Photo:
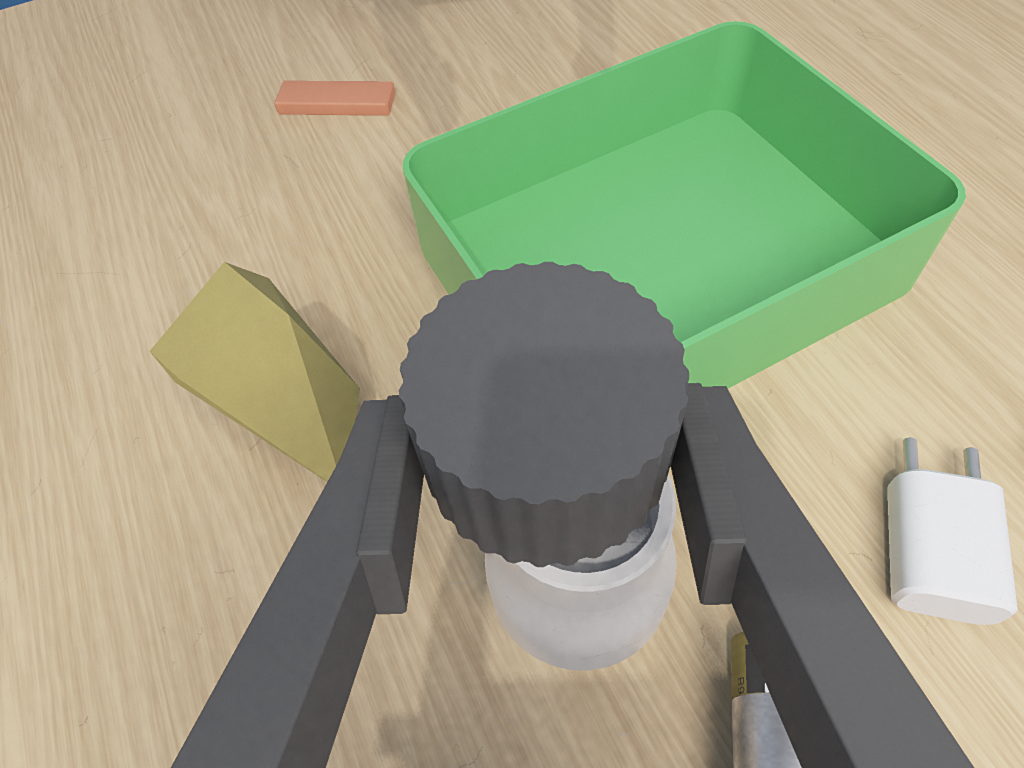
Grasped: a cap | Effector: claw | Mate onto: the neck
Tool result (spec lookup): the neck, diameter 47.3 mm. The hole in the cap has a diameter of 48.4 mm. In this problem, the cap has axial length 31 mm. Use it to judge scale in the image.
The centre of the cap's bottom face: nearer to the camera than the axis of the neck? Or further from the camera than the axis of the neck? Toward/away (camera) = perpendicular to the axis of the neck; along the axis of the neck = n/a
nearer
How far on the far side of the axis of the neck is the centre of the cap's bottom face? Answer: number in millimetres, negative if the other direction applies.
-3.5
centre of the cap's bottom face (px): [545, 449]
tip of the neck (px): [582, 498]
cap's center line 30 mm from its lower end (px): [542, 371]
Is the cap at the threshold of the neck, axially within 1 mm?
no
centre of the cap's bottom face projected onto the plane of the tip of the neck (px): [548, 510]
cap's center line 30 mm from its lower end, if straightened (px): [542, 372]
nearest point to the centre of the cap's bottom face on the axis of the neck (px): [585, 435]
